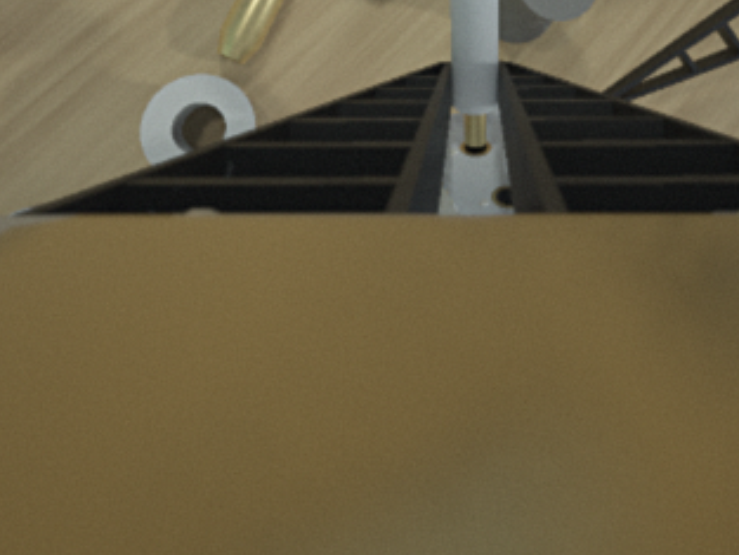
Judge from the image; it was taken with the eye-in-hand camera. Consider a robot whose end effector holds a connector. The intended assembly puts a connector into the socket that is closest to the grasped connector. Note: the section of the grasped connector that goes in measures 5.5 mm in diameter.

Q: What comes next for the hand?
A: Swing the connector's tail end 3° toward the viewer, pivoting on its tip. Then slide it straight in.
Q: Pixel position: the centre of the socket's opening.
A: (475, 147)
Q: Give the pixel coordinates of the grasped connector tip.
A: (475, 143)
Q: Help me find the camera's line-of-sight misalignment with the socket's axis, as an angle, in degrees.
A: 55
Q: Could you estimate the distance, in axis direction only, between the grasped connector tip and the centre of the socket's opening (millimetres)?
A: 1.2
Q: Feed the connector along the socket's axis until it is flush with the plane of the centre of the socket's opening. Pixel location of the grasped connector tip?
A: (475, 147)
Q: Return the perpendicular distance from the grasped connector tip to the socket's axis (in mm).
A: 0.1
